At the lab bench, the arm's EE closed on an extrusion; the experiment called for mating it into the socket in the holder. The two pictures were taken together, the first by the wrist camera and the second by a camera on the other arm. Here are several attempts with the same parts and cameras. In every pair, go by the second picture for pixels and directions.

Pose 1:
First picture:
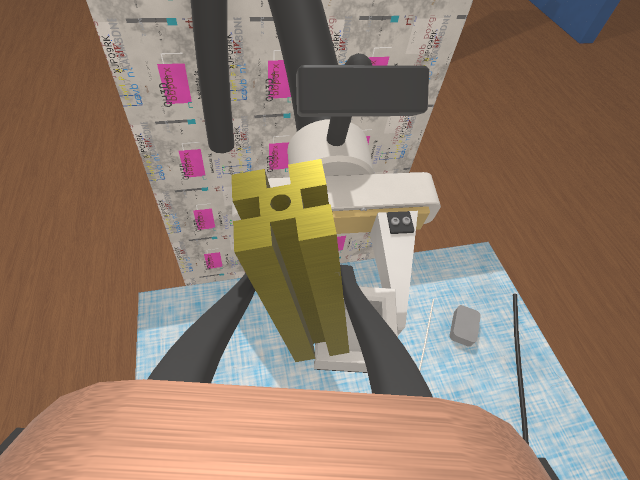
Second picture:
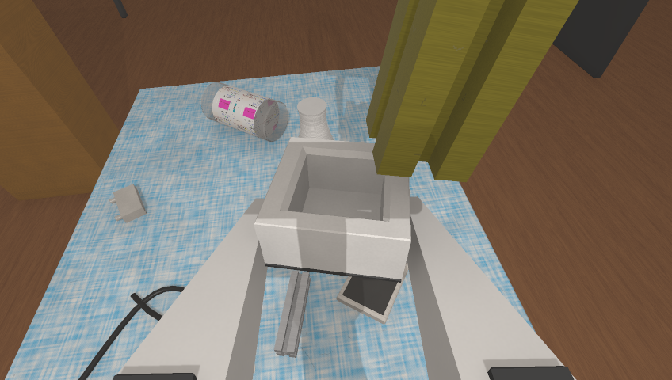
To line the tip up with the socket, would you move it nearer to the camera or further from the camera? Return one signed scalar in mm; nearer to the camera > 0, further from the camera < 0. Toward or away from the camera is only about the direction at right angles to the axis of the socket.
10.2
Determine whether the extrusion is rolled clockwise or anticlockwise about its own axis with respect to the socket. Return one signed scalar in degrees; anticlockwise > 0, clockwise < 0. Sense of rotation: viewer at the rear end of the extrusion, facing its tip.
11
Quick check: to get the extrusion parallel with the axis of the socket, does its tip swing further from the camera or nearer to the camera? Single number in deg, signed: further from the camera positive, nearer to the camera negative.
0
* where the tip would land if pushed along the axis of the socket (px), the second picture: (408, 167)
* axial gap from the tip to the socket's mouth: 8.6 mm

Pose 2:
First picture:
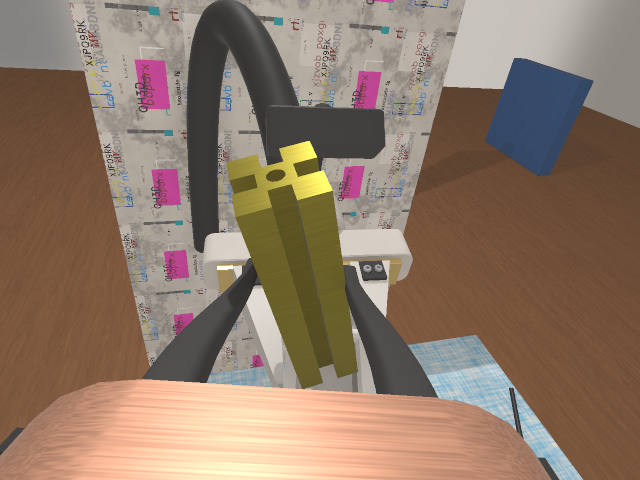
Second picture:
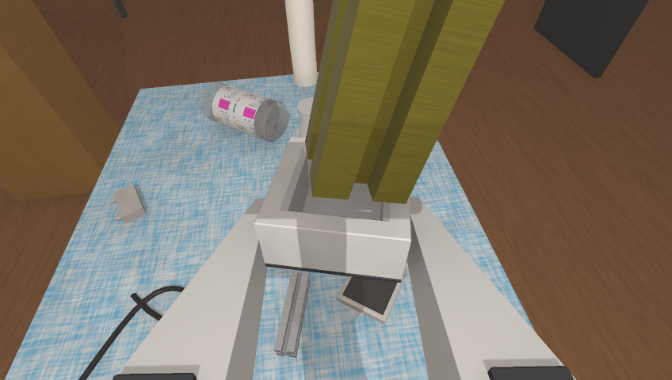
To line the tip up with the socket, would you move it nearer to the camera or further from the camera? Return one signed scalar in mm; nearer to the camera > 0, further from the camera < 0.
-1.3
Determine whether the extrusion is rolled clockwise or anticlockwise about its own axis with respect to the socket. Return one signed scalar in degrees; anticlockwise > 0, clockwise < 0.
16
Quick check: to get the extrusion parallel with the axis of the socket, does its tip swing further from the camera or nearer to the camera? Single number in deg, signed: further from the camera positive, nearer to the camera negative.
4
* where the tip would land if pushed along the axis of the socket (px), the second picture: (351, 182)
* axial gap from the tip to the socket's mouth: 5.4 mm

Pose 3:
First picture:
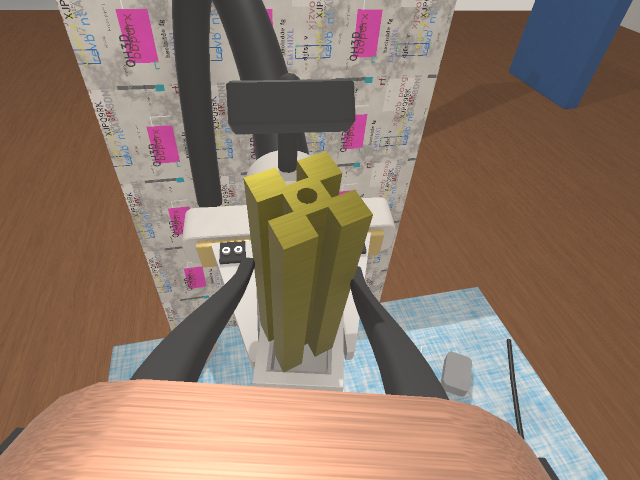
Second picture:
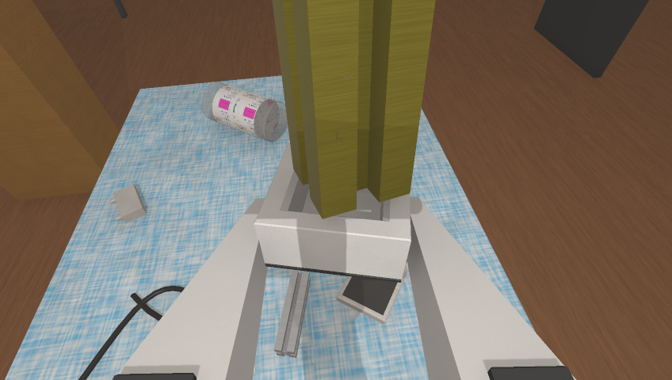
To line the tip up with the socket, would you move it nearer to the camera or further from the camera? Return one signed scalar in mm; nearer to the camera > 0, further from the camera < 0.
-2.8
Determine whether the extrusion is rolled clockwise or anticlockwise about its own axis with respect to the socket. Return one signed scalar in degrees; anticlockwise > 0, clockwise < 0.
30
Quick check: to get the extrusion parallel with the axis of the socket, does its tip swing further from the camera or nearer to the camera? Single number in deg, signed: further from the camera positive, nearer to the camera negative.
6
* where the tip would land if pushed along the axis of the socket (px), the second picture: (347, 185)
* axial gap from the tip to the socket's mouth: 2.1 mm

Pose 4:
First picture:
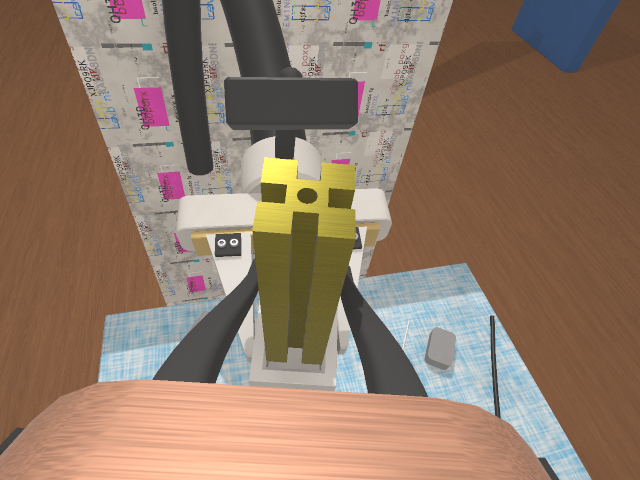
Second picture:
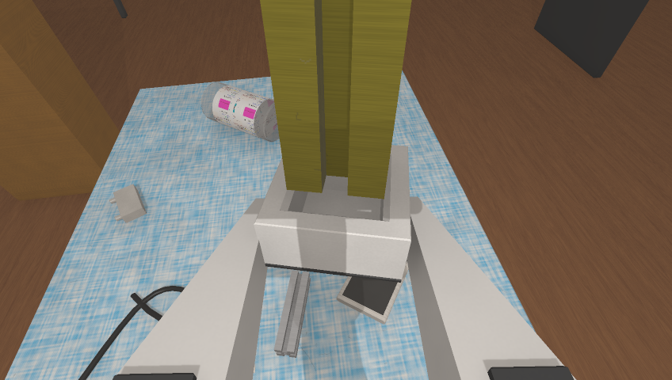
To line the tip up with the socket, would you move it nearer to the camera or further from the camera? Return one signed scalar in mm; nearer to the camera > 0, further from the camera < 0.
0.0
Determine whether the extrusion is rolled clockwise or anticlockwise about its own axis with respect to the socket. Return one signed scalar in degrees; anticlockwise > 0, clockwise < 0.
0
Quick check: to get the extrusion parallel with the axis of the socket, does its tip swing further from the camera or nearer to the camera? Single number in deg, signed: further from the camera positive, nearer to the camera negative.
0
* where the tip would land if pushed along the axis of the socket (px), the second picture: (340, 179)
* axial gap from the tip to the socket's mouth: 7.0 mm
